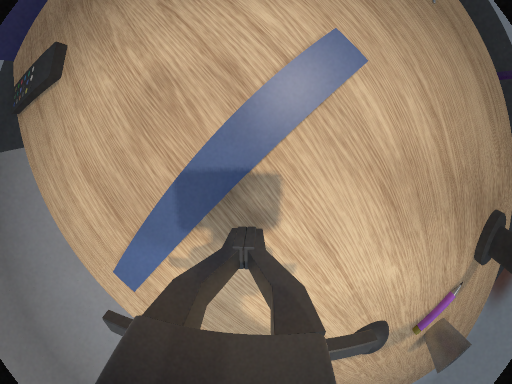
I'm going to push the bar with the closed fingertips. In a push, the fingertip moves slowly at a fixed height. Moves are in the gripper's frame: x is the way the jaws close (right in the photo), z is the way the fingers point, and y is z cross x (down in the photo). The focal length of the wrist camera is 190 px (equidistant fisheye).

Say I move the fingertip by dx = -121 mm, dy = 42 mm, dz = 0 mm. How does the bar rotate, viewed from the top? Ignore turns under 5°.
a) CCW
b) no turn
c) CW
c
